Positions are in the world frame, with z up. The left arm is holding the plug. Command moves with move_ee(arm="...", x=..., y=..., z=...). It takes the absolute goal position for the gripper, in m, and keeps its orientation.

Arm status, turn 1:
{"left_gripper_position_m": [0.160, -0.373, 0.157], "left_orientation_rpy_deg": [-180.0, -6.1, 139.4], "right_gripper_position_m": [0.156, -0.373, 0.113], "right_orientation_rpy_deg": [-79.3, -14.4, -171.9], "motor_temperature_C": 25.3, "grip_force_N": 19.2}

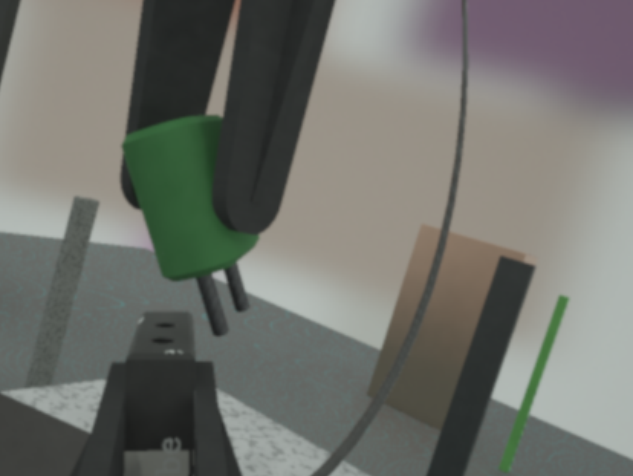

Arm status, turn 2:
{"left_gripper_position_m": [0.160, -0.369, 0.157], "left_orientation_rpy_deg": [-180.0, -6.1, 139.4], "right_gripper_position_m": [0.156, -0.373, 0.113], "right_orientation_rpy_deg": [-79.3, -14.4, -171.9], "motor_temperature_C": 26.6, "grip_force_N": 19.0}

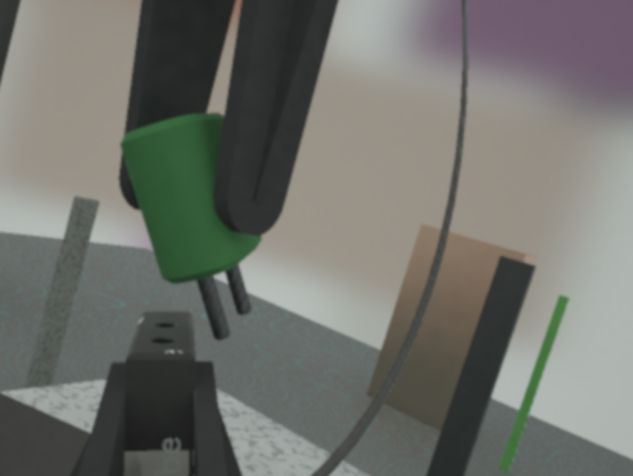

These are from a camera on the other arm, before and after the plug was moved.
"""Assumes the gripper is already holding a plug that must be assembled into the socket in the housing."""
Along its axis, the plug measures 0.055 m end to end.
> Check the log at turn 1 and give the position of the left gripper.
[0.160, -0.373, 0.157]
